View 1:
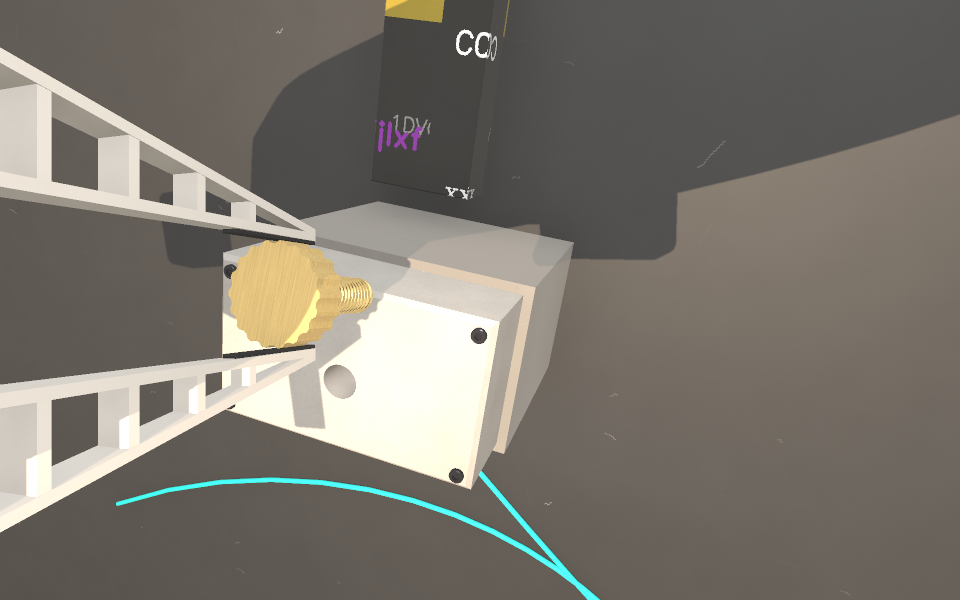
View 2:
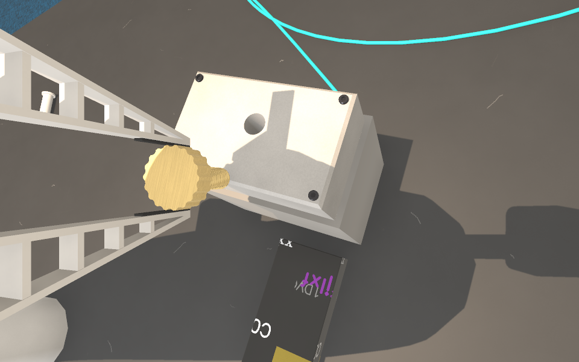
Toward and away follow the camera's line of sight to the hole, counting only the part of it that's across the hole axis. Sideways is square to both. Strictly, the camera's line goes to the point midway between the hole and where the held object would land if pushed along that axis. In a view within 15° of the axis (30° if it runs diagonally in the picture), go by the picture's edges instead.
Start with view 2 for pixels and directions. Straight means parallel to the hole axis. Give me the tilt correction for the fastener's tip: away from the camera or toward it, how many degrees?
Toward the camera, 9°
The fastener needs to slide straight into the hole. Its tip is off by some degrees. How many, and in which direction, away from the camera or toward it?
9 degrees, away from the camera.
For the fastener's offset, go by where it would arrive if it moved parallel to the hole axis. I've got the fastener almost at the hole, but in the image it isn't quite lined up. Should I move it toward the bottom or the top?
top
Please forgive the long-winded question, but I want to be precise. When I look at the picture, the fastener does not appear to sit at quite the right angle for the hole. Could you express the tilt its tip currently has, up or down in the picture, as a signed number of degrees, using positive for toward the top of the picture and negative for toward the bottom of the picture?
+12°
